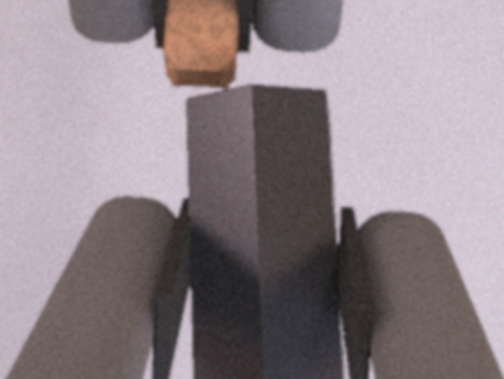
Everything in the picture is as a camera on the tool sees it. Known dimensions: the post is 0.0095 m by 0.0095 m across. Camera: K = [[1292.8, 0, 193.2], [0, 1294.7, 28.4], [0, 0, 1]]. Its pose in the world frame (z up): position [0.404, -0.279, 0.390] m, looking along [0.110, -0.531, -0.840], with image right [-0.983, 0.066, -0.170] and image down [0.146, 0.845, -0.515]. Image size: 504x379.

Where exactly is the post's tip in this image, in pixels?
(199, 78)
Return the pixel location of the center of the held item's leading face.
(259, 102)
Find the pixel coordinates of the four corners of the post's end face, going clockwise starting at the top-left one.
(168, 65), (227, 68), (228, 90), (171, 88)
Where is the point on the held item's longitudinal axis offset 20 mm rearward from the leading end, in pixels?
(265, 255)
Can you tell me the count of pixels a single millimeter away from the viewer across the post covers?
2.8
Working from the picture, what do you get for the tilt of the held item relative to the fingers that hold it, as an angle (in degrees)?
66
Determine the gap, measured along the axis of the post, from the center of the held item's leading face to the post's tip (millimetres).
3.3
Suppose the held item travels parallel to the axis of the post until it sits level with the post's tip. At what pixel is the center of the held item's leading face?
(260, 79)
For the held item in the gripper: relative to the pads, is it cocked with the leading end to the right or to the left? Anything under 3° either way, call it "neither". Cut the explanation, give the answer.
Left
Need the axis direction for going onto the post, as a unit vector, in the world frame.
[-0.16, -0.98, 0.11]
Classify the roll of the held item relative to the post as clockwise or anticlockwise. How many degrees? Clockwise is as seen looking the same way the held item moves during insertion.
6° anticlockwise
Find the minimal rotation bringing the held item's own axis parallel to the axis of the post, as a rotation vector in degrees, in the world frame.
[8, -2, -4]
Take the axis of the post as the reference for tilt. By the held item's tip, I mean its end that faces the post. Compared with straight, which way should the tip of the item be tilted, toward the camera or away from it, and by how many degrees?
Away from the camera, 8°
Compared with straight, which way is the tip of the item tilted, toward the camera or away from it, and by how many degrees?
Toward the camera, 8°
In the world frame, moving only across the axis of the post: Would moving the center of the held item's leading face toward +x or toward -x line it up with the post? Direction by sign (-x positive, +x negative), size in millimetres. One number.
-8.1
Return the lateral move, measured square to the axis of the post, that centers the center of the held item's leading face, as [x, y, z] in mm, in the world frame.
[8.1, -1.2, 0.4]
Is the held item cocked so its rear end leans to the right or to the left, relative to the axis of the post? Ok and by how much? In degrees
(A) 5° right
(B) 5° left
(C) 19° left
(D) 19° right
A
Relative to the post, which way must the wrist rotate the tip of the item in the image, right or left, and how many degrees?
Right, 5 degrees
